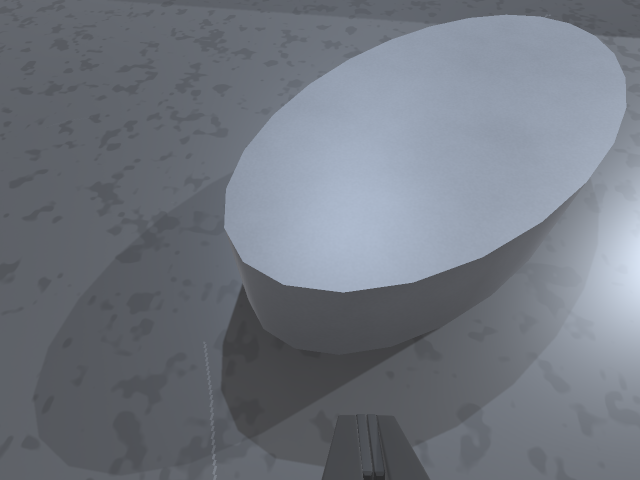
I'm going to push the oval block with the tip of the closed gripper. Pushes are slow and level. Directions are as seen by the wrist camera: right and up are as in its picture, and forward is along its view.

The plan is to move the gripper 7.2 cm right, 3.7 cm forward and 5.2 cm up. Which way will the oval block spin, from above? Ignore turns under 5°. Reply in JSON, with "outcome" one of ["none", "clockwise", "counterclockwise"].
{"outcome": "none"}

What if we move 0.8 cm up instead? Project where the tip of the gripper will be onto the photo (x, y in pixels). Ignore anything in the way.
[365, 387]
